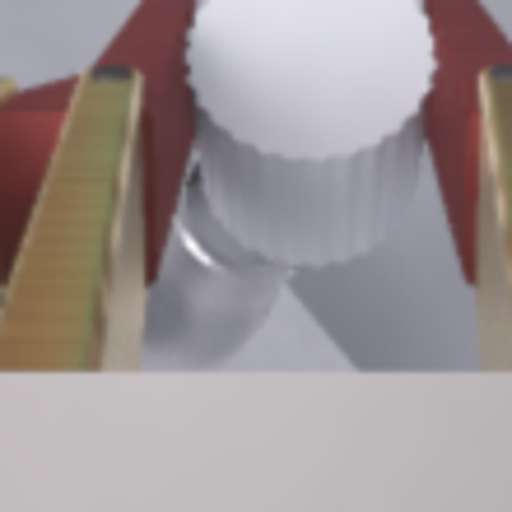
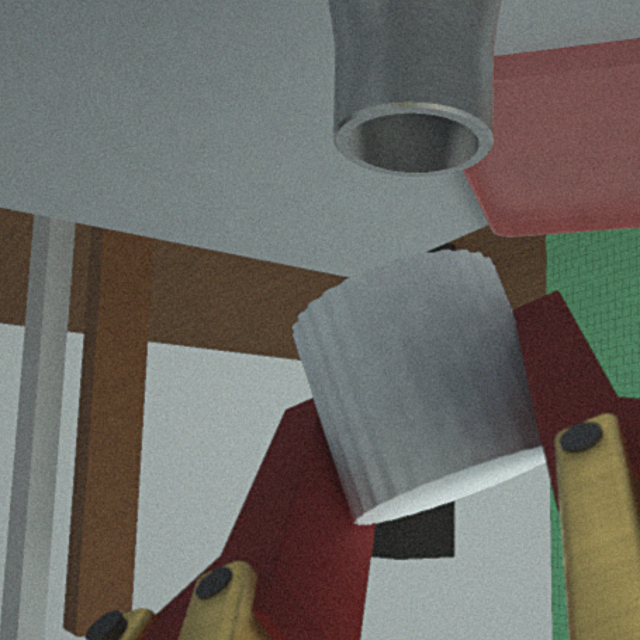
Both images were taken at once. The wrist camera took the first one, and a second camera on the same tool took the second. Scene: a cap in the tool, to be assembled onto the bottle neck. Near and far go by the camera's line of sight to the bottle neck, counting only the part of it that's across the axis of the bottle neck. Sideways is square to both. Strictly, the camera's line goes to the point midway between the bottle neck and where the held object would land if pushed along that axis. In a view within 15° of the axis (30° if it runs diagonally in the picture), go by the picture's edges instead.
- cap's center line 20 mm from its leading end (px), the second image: (436, 418)
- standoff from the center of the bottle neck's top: 3.12 cm
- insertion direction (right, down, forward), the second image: [0.00, -0.99, 0.15]

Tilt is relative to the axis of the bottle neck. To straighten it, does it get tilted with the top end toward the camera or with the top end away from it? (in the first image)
Top away
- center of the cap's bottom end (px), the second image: (395, 304)
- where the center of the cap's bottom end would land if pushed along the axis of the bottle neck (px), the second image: (397, 123)

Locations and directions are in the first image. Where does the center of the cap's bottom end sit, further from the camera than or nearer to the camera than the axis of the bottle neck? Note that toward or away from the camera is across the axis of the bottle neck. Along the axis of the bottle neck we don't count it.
nearer
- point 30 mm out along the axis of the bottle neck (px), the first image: (307, 119)

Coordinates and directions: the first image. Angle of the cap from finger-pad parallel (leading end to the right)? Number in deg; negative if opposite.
0.0
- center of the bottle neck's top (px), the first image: (248, 202)
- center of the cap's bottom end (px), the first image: (310, 163)
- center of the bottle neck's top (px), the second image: (413, 145)
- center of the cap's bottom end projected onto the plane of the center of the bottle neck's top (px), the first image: (247, 247)

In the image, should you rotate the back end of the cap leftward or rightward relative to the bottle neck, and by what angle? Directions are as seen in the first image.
Rightward, 17.6°

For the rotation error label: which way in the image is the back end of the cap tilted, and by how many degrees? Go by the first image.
Left, 17.6°
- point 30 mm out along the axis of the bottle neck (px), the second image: (411, 309)

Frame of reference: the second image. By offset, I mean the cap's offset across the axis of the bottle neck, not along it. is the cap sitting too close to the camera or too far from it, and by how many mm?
too close to the camera, 8.1 mm

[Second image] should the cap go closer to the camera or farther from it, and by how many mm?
farther from the camera, 8.1 mm
